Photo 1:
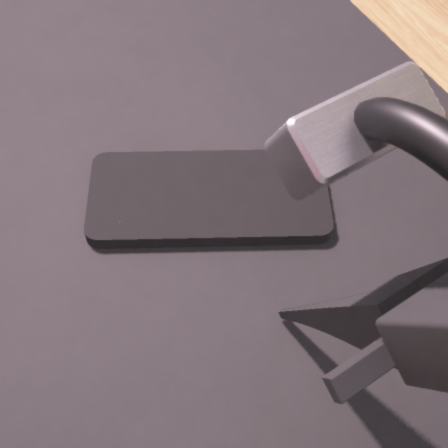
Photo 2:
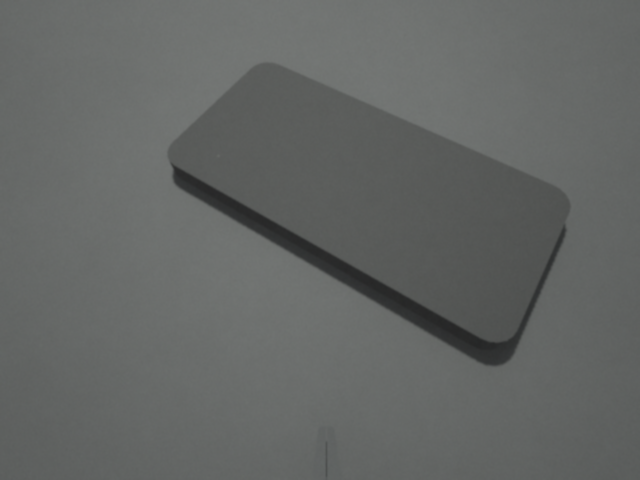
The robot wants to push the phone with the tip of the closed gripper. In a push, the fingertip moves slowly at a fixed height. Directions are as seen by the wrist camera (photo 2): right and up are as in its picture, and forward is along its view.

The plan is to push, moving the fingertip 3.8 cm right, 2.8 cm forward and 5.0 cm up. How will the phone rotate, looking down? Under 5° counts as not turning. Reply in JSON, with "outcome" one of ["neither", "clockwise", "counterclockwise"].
{"outcome": "counterclockwise"}
